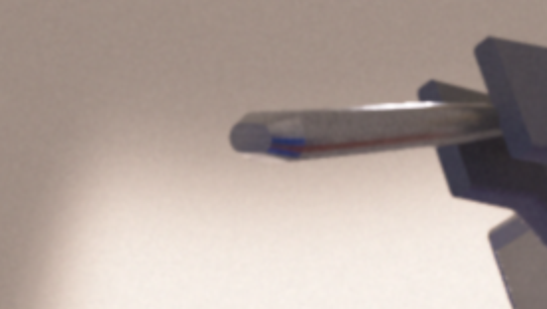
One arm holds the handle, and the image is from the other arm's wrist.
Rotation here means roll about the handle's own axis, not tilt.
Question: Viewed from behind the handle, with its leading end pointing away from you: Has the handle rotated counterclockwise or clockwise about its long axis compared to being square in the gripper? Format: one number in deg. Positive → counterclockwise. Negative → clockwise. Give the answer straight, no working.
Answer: +31

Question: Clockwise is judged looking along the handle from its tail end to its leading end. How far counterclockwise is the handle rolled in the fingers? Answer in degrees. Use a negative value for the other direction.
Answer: +31

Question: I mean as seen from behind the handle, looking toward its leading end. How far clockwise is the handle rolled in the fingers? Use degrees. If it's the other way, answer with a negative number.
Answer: -31
